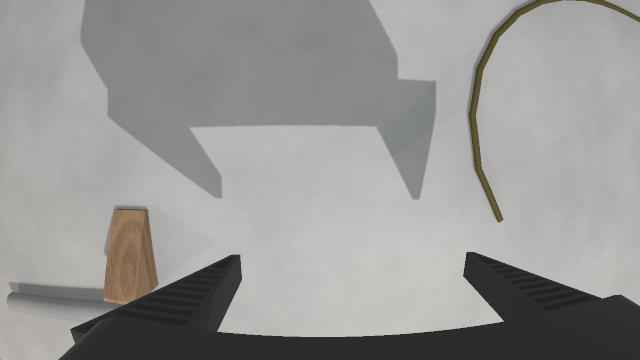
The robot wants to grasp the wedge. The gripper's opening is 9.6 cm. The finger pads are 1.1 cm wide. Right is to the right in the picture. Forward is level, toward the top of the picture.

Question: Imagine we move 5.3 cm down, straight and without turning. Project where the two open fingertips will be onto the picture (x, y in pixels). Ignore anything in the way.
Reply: (262, 230) and (427, 230)

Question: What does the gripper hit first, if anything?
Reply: The table
